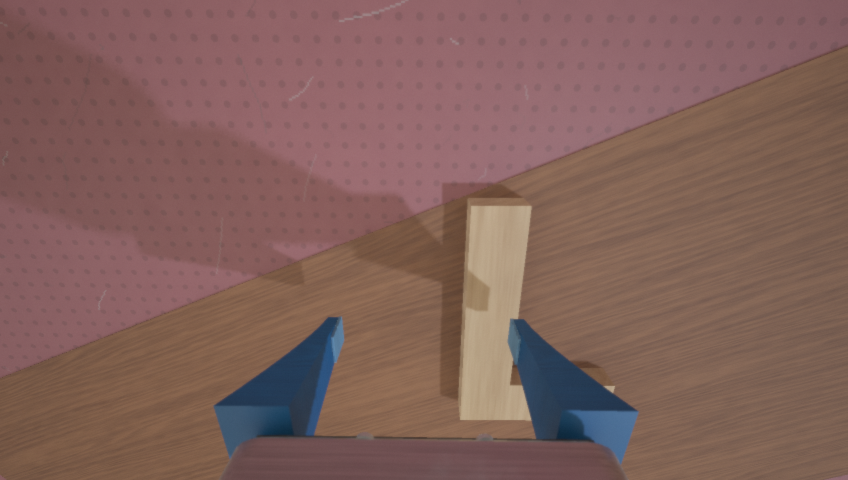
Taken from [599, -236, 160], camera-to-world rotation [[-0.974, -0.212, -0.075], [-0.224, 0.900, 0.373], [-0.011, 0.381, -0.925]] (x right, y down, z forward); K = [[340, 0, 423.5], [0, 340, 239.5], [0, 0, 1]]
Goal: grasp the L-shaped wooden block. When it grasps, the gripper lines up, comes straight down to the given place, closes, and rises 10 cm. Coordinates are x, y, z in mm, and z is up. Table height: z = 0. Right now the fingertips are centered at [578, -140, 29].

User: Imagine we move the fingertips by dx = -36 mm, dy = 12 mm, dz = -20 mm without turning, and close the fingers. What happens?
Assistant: It's held firmly, and lifts cleanly.
